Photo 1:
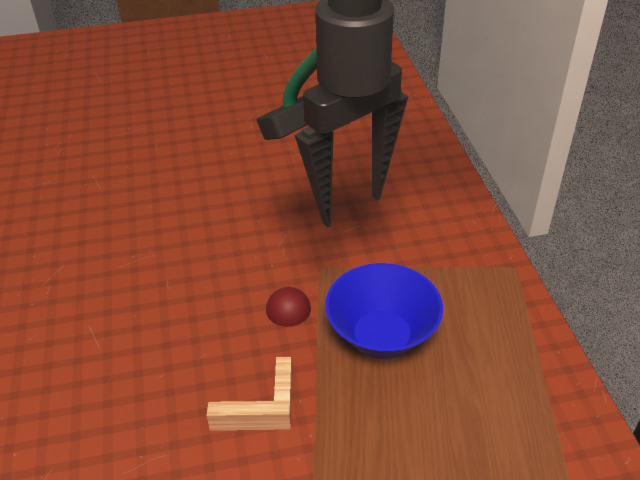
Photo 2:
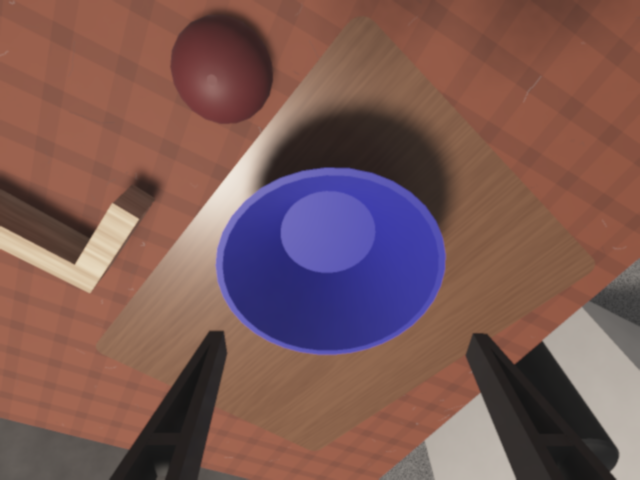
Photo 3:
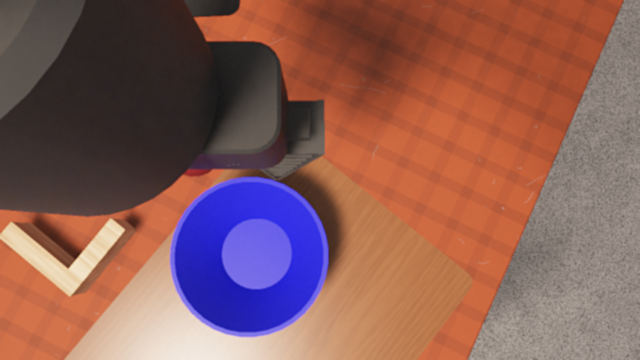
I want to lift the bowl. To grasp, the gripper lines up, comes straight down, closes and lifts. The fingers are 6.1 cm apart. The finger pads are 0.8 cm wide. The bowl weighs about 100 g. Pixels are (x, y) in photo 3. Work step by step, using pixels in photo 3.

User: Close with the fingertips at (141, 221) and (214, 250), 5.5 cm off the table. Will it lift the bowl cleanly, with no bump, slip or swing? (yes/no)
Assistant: Way in: clear.
Between the pads: nothing. They close 0.7 cm short of it.
Answer: no
